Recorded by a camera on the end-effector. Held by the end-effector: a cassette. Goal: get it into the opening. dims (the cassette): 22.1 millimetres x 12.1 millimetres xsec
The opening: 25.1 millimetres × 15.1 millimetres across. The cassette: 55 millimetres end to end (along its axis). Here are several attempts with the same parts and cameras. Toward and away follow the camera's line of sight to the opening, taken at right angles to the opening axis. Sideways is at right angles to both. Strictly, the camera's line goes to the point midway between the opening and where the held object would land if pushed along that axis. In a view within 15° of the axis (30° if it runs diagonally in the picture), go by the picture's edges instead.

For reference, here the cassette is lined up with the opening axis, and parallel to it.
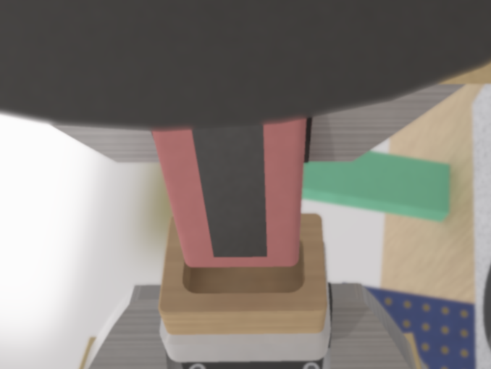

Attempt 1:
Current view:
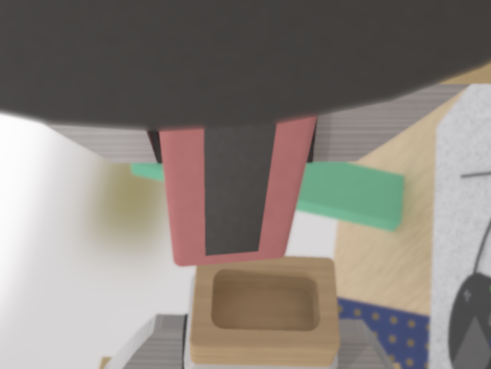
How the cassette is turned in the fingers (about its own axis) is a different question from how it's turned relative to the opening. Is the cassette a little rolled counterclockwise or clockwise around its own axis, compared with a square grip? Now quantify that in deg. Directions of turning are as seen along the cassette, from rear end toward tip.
8° counterclockwise
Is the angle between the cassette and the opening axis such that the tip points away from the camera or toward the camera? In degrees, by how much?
2° away

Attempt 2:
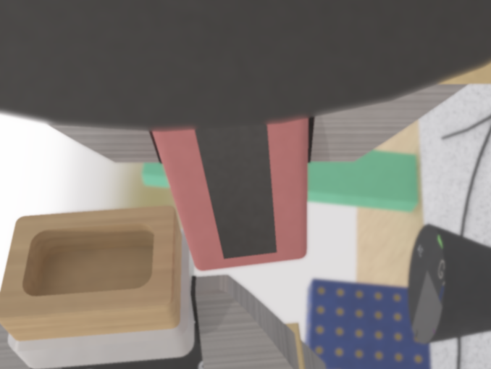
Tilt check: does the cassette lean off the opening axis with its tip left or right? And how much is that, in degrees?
2° right
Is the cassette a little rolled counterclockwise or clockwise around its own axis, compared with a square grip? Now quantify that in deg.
6° counterclockwise
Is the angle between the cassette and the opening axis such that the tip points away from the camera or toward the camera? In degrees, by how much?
0°

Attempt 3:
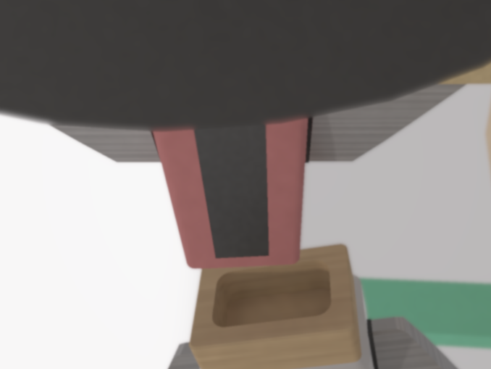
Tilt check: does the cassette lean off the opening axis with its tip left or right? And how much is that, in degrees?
7° left
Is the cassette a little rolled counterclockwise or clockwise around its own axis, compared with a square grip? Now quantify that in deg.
3° counterclockwise
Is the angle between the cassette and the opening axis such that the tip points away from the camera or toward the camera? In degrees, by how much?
18° away

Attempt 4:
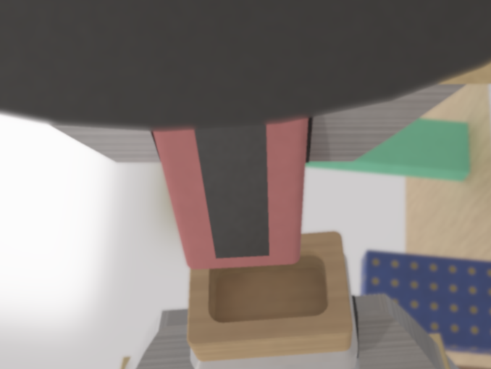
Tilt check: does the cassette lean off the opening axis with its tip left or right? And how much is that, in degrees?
4° left
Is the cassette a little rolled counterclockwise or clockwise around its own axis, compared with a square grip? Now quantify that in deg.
3° counterclockwise
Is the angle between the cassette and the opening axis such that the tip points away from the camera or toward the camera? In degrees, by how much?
2° toward

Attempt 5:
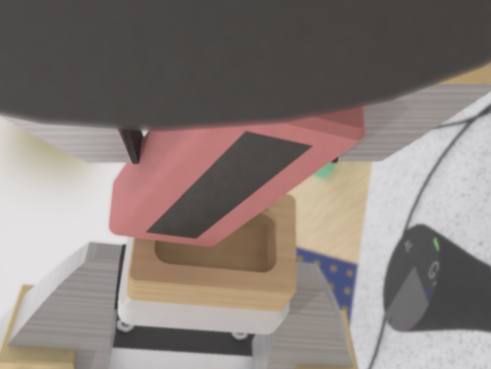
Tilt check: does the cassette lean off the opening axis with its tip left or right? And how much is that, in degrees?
15° left
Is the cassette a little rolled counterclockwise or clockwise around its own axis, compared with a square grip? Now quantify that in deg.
1° counterclockwise
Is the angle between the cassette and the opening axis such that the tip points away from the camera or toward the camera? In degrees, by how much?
4° away

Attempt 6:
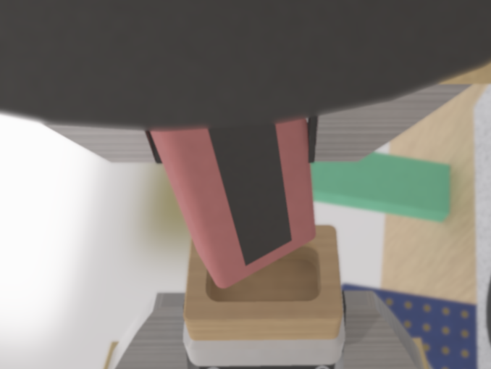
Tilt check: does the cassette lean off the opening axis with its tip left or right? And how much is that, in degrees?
5° right
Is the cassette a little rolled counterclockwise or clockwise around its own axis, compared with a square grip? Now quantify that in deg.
30° counterclockwise
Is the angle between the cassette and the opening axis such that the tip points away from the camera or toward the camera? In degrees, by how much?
1° toward

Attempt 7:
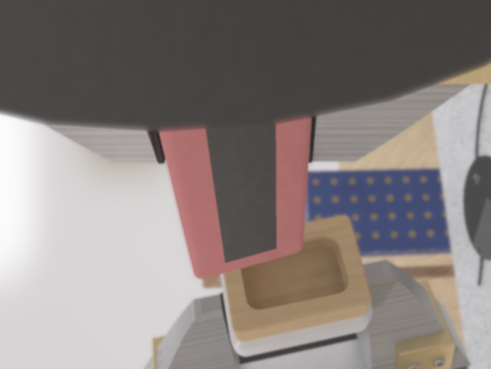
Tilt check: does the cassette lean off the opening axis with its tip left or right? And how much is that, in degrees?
2° left
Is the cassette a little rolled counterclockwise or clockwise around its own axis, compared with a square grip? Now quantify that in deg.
17° counterclockwise
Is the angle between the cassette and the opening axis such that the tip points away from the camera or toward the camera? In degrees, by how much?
11° toward
